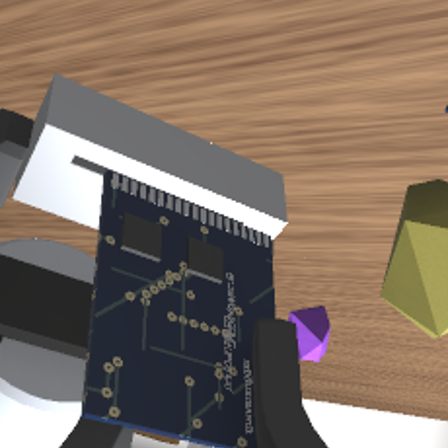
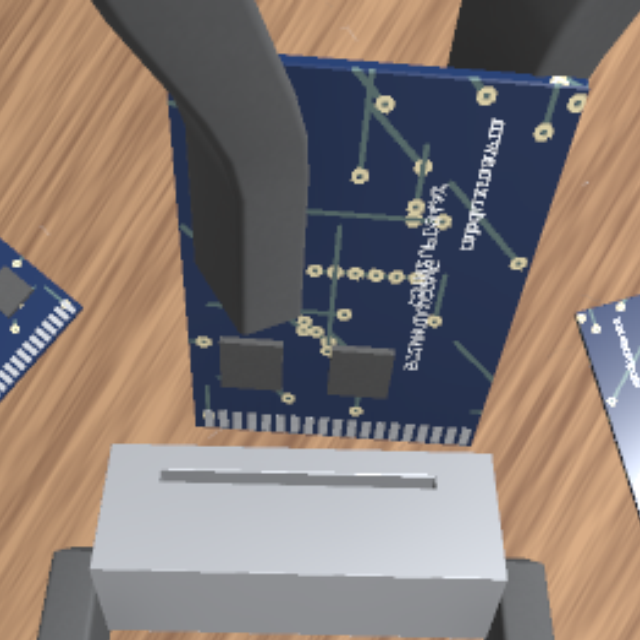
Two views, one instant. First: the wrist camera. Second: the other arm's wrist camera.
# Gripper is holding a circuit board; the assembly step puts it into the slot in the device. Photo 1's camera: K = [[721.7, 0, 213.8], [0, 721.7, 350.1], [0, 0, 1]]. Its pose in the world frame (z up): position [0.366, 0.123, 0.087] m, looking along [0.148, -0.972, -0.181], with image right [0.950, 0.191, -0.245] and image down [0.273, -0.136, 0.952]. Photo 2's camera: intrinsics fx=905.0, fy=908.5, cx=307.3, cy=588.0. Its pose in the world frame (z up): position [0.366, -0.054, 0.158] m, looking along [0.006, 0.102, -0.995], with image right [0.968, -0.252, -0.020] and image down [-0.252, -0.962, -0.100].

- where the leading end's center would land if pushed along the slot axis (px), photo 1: (192, 189)
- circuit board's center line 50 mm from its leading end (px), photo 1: (189, 425)
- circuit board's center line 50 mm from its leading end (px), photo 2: (374, 95)
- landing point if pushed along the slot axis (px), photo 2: (332, 456)

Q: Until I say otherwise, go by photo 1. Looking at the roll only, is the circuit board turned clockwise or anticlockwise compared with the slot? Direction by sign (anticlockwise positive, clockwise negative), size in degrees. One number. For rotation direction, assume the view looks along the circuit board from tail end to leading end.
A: -2

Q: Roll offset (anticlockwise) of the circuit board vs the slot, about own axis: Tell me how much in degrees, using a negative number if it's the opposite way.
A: -2
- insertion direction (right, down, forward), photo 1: [-0.01, -0.83, 0.56]
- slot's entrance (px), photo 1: (161, 194)
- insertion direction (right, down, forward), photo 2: [-0.02, 0.55, 0.84]
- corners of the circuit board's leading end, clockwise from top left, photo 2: (197, 418), (469, 438), (470, 447), (196, 427)
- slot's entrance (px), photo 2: (297, 478)
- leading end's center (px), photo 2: (334, 433)
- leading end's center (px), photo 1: (192, 205)

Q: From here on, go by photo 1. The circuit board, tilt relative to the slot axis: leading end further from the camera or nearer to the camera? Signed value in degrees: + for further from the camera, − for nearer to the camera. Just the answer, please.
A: -4
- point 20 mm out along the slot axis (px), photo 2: (299, 375)

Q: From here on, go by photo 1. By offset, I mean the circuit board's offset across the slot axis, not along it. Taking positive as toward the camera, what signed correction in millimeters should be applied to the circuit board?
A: -2 mm

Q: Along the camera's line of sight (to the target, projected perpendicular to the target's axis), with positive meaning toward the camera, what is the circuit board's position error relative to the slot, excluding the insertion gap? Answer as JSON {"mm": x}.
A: {"mm": 2}
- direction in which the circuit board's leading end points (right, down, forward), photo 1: [-0.01, -0.87, 0.50]

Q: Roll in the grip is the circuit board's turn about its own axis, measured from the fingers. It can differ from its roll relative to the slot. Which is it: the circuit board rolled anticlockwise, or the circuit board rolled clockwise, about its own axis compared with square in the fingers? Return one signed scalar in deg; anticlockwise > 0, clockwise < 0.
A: -30
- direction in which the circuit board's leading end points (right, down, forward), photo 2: [-0.05, 0.49, 0.87]

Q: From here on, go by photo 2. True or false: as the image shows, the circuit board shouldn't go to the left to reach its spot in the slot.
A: False
